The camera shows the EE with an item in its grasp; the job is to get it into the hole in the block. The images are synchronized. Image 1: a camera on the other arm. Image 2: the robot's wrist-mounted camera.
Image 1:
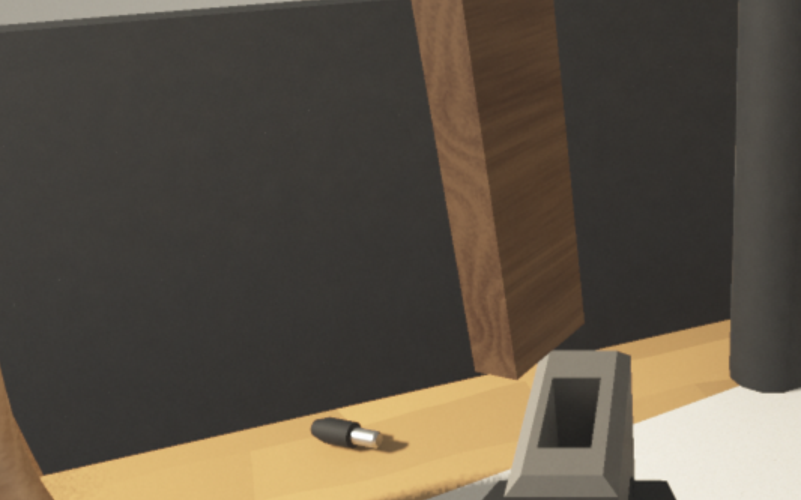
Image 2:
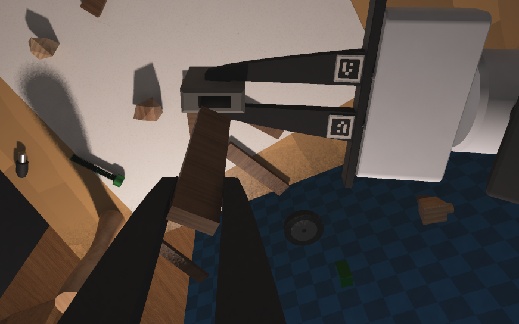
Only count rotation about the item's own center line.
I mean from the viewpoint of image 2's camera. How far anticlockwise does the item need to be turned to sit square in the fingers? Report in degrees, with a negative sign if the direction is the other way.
24
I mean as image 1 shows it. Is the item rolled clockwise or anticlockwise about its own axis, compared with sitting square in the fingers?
Clockwise
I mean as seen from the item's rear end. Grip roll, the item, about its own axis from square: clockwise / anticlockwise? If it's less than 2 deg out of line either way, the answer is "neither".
Clockwise
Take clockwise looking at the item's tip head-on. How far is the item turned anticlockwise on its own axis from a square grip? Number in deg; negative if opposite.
24
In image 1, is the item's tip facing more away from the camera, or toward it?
Away
